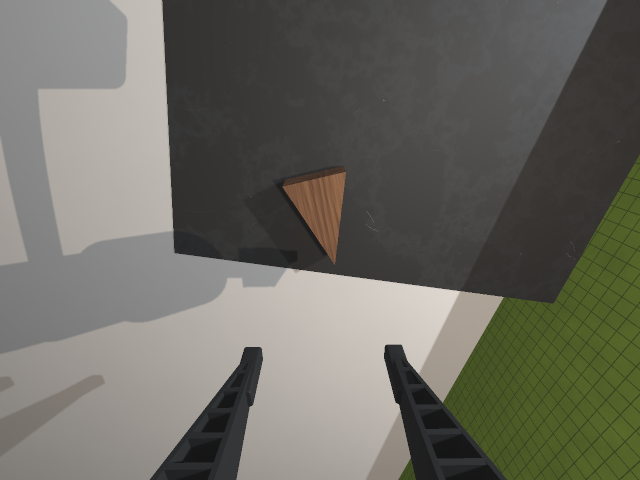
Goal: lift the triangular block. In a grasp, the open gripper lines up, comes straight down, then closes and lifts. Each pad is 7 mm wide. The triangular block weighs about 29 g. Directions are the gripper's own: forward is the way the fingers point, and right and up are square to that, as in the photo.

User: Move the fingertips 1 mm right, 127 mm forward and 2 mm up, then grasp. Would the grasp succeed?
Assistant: Yes.
